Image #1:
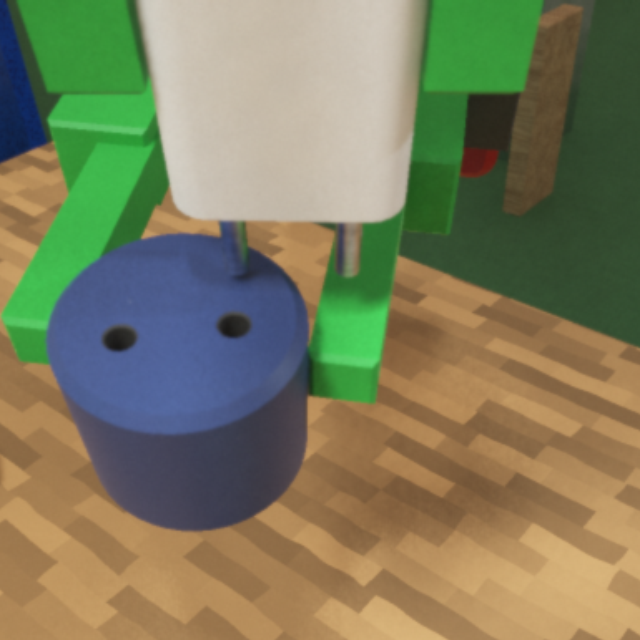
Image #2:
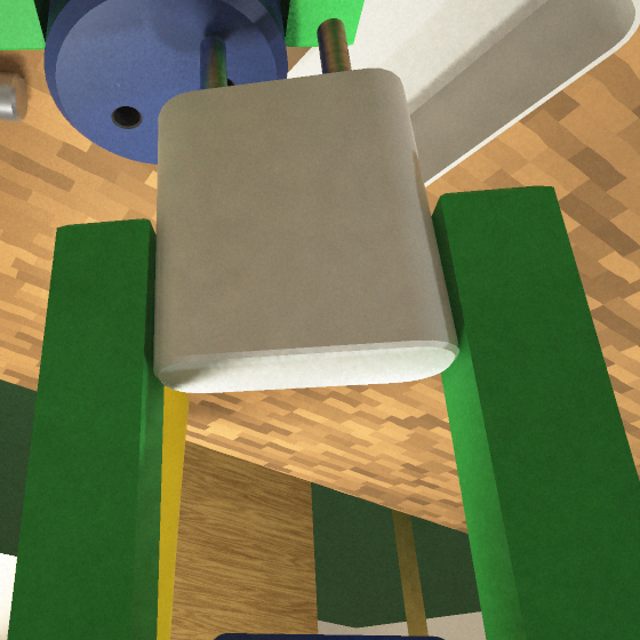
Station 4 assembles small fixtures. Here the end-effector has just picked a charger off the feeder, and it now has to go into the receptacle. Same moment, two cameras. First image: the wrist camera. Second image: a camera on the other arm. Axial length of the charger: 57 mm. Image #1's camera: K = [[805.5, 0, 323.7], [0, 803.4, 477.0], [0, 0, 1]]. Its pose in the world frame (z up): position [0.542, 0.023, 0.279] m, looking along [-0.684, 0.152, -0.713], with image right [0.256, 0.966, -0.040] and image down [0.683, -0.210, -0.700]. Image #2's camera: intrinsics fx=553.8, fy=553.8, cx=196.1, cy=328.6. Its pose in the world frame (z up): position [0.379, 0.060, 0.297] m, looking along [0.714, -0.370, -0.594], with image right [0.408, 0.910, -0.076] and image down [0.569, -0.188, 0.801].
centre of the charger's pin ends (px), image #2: [270, 36]
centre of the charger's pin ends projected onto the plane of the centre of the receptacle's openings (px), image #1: [292, 277]
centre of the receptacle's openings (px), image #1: [177, 331]
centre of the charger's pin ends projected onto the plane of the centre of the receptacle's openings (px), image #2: [269, 28]

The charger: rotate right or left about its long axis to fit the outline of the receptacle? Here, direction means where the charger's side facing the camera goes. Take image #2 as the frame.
left

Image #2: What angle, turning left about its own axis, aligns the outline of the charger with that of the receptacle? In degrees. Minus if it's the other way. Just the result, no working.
11
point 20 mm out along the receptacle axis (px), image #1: [159, 240]

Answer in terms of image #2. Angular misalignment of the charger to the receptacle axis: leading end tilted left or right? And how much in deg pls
right, 1 degree
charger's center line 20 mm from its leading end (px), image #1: [288, 173]
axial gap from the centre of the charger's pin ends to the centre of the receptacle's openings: 2 mm
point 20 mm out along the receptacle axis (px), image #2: [173, 191]

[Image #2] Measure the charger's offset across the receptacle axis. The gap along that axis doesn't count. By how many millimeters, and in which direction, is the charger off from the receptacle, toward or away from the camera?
14 mm toward the camera

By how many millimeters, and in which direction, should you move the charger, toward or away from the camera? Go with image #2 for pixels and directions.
14 mm away from the camera
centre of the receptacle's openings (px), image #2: [172, 104]
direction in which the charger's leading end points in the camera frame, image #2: [-0.01, -0.92, 0.39]
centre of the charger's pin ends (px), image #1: [292, 269]
